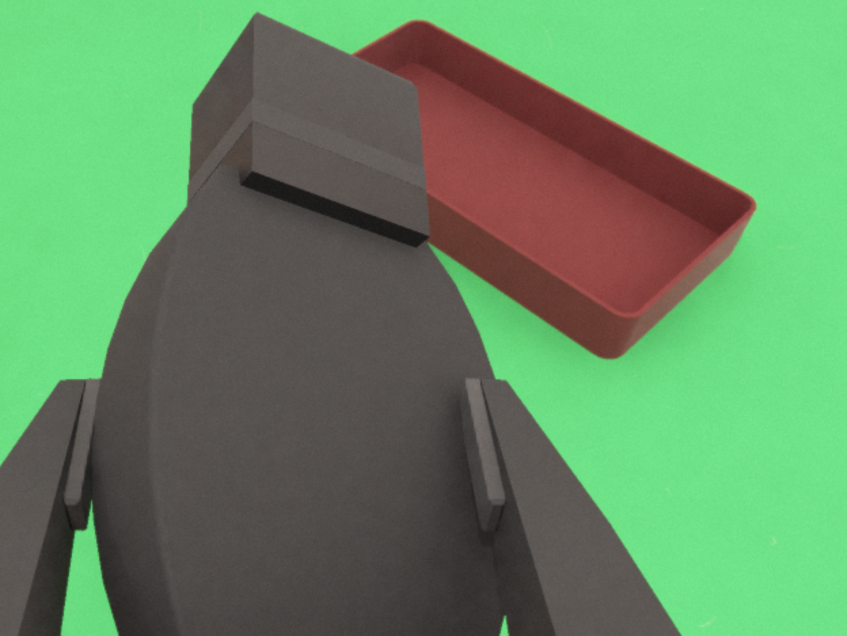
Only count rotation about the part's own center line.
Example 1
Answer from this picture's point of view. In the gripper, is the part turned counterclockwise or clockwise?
clockwise

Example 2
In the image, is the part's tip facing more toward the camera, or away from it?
away
